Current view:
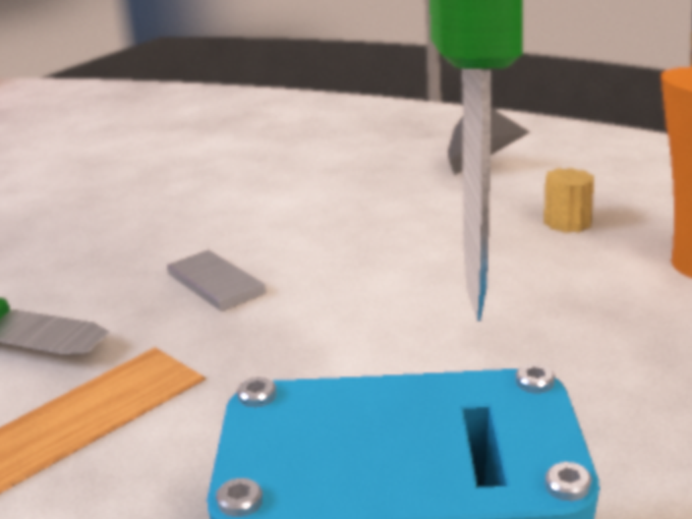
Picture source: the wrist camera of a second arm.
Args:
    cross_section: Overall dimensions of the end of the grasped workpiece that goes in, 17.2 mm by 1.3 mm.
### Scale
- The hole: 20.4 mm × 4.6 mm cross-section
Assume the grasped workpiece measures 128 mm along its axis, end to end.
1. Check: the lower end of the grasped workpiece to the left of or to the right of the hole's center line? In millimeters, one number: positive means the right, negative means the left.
-2.5

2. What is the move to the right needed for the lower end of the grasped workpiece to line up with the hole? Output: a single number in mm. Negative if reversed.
2.5

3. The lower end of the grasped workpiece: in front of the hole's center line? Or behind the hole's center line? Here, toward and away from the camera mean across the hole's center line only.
behind

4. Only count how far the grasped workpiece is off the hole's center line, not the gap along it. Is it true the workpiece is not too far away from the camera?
No

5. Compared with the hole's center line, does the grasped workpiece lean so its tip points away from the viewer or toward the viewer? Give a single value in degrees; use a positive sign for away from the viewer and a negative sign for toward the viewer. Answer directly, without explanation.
0

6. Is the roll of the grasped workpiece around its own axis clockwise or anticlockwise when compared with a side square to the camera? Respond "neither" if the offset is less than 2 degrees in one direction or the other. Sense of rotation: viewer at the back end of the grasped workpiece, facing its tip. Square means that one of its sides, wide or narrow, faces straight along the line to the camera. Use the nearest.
anticlockwise

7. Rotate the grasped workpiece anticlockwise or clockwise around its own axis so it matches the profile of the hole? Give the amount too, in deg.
clockwise, 2 degrees

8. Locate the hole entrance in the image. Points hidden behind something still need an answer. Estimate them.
(483,442)

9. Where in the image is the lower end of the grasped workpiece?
(473,304)

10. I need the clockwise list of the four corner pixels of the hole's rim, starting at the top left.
(462,406), (489,404), (507,484), (477,486)

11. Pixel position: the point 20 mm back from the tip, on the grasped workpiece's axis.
(475,197)

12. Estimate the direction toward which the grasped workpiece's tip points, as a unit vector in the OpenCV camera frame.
[0.08, 0.85, 0.52]

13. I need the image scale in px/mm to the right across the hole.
6.2

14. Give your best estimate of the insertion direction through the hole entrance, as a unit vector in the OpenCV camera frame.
[0.09, 0.86, 0.51]

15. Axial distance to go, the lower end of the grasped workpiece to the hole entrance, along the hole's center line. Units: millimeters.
13.4 mm

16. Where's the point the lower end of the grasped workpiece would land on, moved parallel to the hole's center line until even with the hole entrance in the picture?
(471,369)

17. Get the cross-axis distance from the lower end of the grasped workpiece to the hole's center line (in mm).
21.2 mm
